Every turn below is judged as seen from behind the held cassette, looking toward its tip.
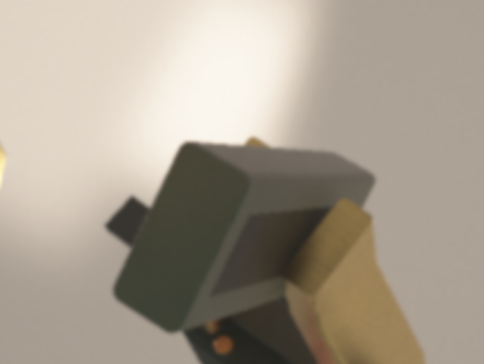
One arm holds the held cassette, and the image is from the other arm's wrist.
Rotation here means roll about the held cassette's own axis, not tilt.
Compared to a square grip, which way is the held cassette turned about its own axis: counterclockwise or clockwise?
clockwise

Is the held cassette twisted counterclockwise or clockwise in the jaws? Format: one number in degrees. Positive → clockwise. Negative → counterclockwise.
5
